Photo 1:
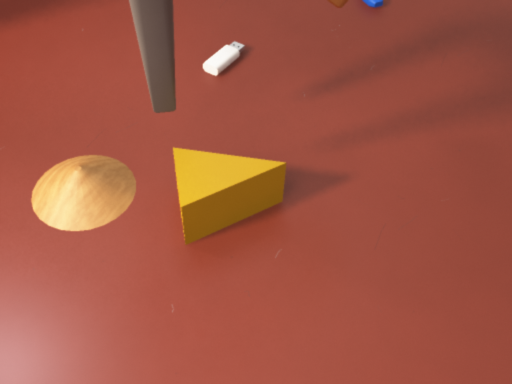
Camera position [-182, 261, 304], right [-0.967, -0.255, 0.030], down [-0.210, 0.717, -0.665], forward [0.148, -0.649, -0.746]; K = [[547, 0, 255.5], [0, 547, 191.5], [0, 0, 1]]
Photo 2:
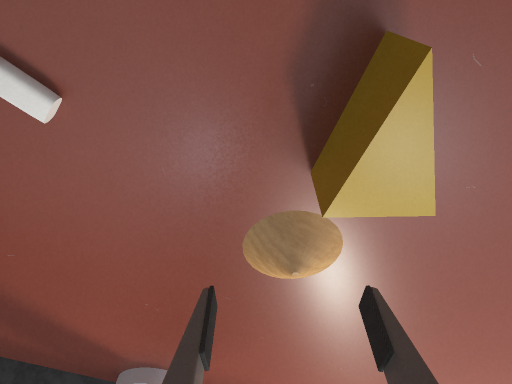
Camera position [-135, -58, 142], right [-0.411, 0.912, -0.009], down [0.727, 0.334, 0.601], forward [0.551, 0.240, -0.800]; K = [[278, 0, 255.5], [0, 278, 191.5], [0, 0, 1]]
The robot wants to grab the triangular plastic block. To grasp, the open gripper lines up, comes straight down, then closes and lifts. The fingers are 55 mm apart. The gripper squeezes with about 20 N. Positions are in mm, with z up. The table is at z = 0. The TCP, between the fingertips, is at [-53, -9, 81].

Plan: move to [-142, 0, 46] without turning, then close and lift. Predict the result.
The fingers miss it, and close on air.
